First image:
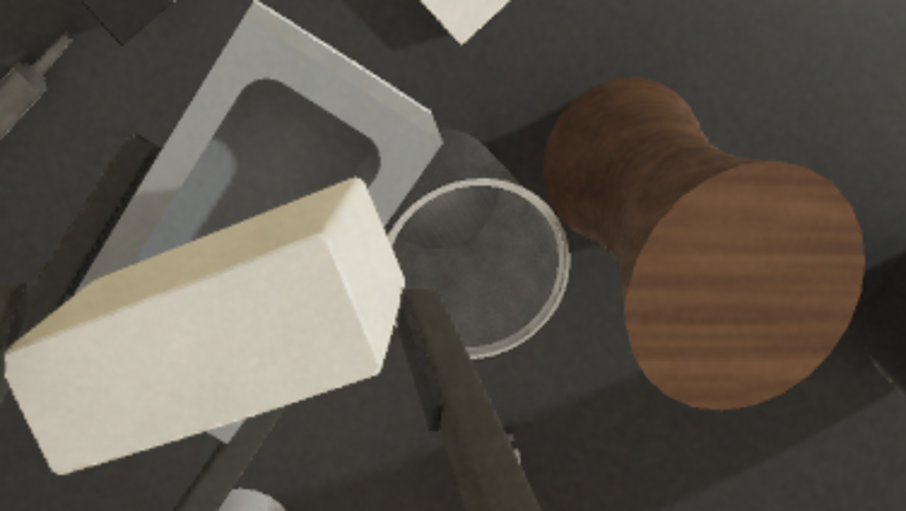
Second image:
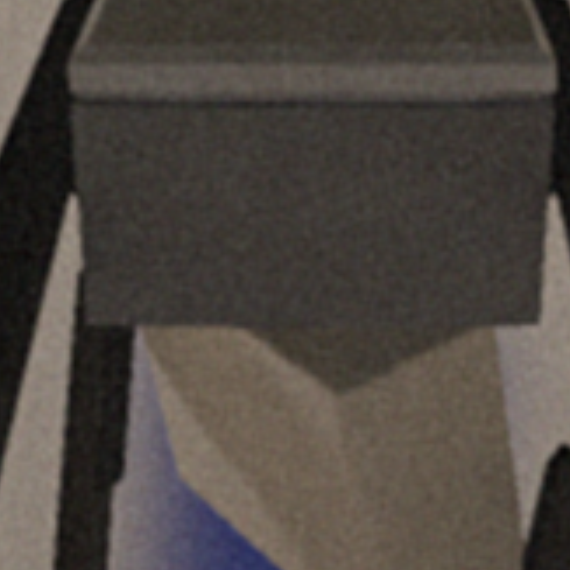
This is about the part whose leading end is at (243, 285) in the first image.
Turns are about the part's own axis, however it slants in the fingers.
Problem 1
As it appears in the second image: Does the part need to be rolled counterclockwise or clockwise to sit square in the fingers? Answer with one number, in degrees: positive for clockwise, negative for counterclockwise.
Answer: -25
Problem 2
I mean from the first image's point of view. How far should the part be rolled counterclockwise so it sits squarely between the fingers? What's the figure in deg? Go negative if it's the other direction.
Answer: -25
